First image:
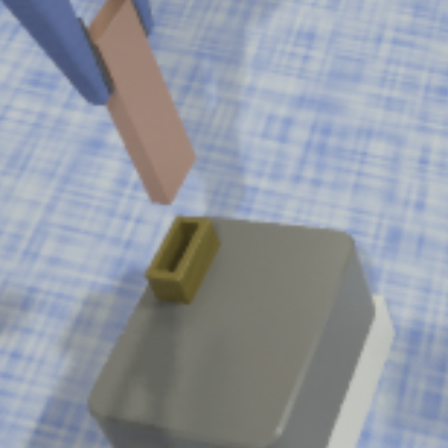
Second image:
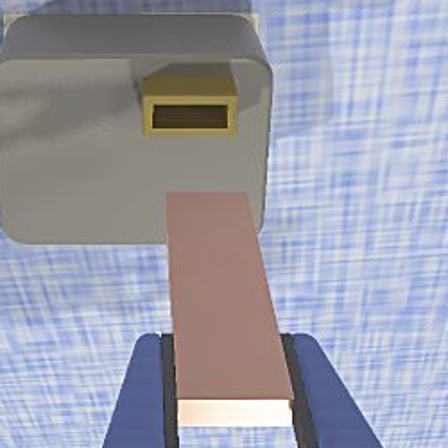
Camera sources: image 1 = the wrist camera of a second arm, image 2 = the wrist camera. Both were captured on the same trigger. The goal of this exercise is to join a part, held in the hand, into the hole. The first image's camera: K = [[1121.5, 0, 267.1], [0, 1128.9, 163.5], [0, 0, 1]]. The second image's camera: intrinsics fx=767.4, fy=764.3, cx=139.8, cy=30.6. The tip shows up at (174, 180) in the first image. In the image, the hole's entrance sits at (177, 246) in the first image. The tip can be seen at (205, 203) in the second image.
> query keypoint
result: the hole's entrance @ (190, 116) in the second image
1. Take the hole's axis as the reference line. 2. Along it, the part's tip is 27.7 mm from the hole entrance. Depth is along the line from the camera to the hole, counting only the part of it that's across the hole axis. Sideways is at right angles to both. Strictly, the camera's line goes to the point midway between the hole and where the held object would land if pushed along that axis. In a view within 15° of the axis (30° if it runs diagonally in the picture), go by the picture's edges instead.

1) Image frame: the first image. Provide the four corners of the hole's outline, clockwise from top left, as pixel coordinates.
(180, 221), (200, 223), (174, 272), (154, 269)

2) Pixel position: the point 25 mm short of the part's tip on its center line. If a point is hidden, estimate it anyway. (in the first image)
(146, 117)

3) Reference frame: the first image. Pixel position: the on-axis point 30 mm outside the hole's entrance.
(144, 178)

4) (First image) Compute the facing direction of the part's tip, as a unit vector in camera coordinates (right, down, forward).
[0.25, 0.70, 0.67]

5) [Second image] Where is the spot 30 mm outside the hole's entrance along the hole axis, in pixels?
(198, 177)

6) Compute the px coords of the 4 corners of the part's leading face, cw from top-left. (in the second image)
(165, 191), (247, 191), (245, 214), (165, 214)

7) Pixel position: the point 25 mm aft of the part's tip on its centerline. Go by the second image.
(215, 274)

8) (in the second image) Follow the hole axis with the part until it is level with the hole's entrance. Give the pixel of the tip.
(197, 144)

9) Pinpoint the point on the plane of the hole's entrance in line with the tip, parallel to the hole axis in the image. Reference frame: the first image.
(203, 244)

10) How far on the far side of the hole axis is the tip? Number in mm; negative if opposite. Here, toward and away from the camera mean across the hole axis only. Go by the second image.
8.6

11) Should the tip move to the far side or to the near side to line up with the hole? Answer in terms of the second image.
Near side

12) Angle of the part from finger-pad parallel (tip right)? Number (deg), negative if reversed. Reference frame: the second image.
0.0

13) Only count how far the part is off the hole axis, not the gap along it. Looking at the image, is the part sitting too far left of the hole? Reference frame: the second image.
No

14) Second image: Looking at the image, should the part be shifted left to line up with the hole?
Yes

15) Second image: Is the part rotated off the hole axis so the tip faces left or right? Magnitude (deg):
Right, 0.4°

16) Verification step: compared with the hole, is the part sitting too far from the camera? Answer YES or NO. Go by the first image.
NO

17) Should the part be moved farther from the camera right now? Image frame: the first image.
Yes
